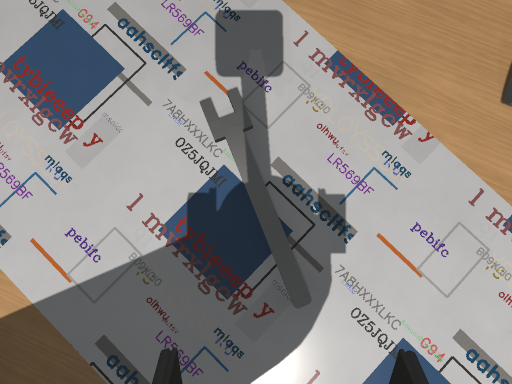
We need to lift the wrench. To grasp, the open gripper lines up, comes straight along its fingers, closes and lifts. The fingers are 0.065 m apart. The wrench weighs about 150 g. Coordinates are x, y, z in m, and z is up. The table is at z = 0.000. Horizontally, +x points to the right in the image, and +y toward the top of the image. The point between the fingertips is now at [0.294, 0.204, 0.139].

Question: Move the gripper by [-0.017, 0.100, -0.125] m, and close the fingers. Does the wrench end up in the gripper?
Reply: No.

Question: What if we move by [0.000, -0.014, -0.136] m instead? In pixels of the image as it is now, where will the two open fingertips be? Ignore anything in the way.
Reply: [222, 313] and [315, 313]

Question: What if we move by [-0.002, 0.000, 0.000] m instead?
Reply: [173, 370] and [384, 372]

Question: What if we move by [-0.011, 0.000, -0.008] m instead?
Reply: [152, 360] and [348, 362]

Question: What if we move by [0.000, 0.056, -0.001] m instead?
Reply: [185, 191] and [382, 193]
